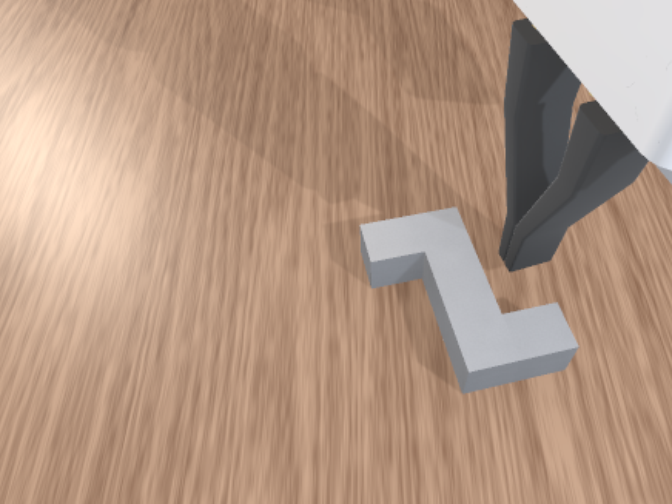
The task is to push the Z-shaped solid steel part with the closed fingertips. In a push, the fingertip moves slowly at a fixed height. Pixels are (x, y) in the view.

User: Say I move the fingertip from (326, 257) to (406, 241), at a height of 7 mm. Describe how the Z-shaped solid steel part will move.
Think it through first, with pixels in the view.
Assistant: In the view, it goes mostly right.
The center of mass is at (459, 295). Projected to the push's height, it's at (458, 299).
The push's line passes above the center of mass.
Pushing right, above the center of mass, turns it clockwise.
Answer: It slides, and turns clockwise by about 25° (seen from above).
